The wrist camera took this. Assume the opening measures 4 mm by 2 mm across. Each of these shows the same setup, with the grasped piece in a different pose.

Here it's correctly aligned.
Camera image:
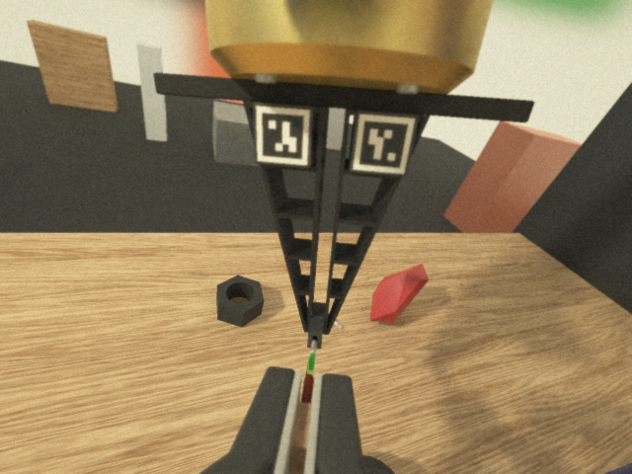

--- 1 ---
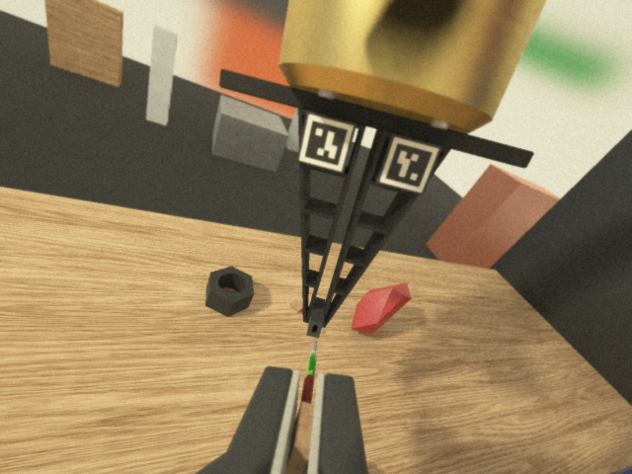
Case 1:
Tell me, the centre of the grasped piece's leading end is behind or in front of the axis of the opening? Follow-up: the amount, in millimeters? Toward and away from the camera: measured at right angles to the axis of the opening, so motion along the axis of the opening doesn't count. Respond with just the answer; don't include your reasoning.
in front, 2 mm

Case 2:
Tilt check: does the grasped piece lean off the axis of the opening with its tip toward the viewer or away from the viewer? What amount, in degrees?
toward, 3°

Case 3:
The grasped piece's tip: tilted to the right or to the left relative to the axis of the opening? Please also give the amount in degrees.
right, 1°

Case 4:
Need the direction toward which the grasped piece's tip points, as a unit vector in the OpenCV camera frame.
[0.07, -0.28, 0.96]

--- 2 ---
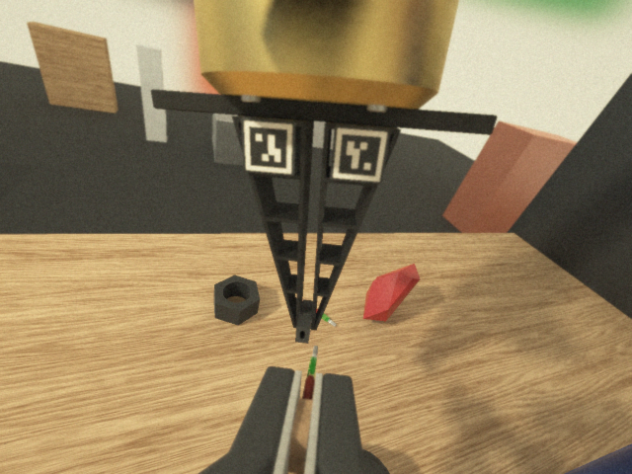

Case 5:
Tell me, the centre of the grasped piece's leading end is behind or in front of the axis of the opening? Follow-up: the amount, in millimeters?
in front, 2 mm

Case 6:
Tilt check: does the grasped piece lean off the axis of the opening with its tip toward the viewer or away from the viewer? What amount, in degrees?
away, 5°

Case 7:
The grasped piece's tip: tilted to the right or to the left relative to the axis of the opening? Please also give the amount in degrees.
right, 2°

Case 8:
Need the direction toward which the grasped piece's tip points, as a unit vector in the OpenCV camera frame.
[0.09, -0.18, 0.98]

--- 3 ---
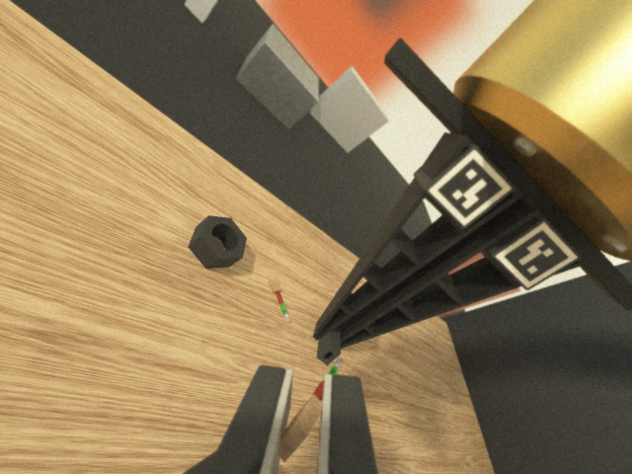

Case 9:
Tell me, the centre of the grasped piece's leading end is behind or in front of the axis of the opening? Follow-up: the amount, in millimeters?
behind, 2 mm

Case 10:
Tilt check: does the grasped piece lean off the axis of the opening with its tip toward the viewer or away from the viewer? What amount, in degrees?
away, 14°

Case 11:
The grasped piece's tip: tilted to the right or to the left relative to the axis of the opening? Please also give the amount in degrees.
right, 16°

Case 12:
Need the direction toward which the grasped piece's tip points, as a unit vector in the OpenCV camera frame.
[0.33, -0.03, 0.94]

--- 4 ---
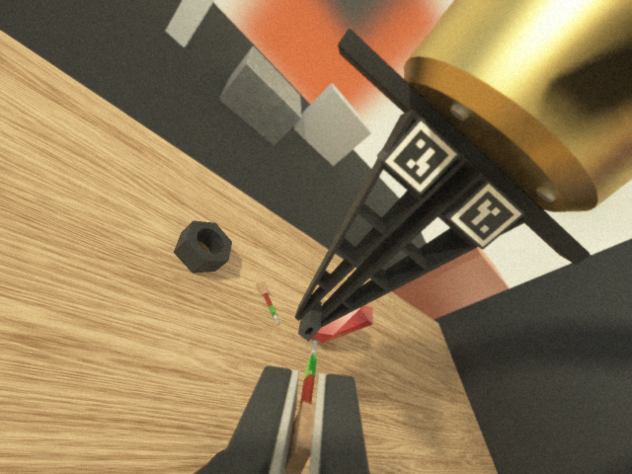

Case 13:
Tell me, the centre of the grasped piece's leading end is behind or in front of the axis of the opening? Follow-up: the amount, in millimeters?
behind, 2 mm

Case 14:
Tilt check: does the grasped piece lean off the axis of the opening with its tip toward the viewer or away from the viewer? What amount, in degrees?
toward, 3°

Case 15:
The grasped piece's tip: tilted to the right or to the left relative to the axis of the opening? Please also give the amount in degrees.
right, 2°

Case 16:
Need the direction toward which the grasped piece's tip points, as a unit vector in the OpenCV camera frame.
[0.07, -0.28, 0.96]

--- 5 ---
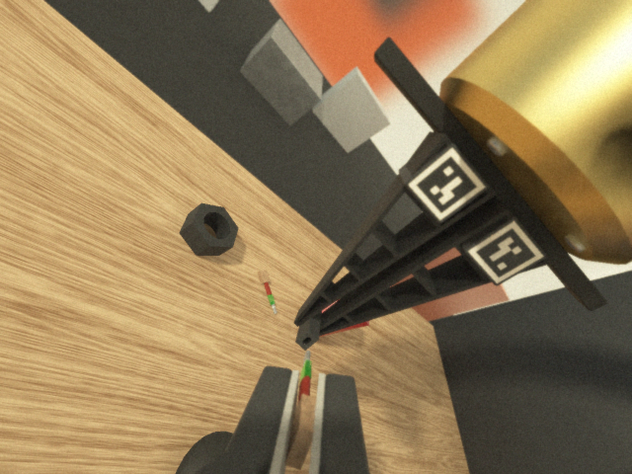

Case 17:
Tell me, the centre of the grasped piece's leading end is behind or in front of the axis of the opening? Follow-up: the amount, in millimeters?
behind, 3 mm

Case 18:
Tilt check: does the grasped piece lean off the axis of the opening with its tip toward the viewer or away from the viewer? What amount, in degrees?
away, 12°

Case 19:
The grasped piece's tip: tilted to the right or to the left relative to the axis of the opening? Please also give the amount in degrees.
left, 3°

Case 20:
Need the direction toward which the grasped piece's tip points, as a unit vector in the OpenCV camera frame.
[0.00, -0.09, 1.00]
